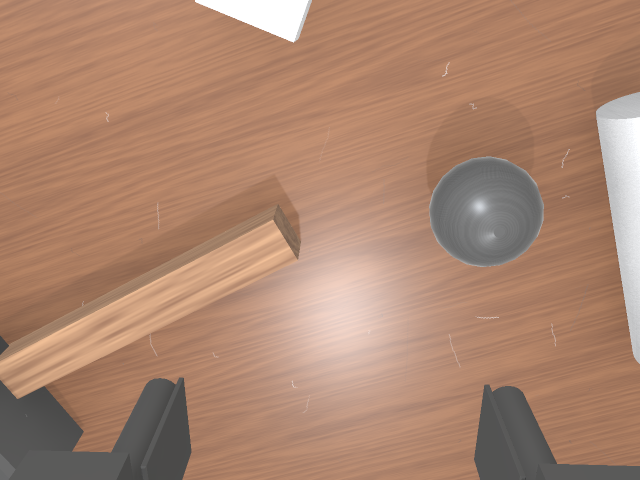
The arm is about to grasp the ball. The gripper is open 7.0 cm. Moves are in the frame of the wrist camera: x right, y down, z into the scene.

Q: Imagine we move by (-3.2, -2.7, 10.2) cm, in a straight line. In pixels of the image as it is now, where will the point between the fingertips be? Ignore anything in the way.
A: (252, 277)

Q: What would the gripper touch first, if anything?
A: Nothing
